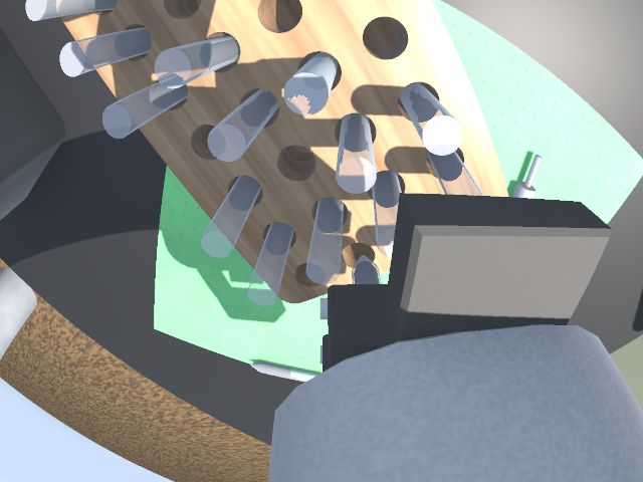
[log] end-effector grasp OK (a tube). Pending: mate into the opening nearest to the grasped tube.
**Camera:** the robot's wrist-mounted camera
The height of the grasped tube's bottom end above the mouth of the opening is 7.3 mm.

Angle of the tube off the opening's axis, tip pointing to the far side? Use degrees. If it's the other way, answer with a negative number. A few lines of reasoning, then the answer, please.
If it were straight, the tube would be seen about 39° from end-on
It's seen about 36° from end-on
Its rear end leans 39 - 36 = 3° to the near side, so its tip points to the far side
Final answer: 3
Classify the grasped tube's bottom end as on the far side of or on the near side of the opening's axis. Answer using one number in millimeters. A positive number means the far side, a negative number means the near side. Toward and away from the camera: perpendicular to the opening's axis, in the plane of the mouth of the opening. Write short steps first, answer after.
Tip at (362, 257), opening at (358, 256)
Gap along the axis ≈ 7.3 mm
Pushed straight in, it lands at (362, 246)
Its miss has a component of 9.9 px to the near side
Scale that way ≈ 1.96 px/mm
Offset = 9.9 / 1.96 = 5.1 mm
Final answer: -5.1
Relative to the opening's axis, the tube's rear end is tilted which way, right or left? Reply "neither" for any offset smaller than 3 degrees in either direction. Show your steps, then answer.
Tip at (362, 257)
10 mm back along its center line: (365, 274)
If it were straight, that would be at (363, 275)
The difference has a component of 2.5 px right
At about 2.79 px/mm, that's 2.5 / 2.79 = 0.9 mm
Its rear end leans asin(0.9 / 10) = 5° that way, so its tip points left
Final answer: Right
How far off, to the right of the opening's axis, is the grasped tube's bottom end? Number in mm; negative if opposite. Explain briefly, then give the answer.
Tip at (362, 257), opening at (358, 256)
Gap along the axis ≈ 7.3 mm
Pushed straight in, it lands at (362, 246)
Its miss has a component of 4.5 px right
Scale that way ≈ 2.49 px/mm
Offset = 4.5 / 2.49 = 1.8 mm
Final answer: 1.8
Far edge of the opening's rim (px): (358, 269)
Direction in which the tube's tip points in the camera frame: [0.00, -0.54, 0.84]
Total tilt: 6 degrees
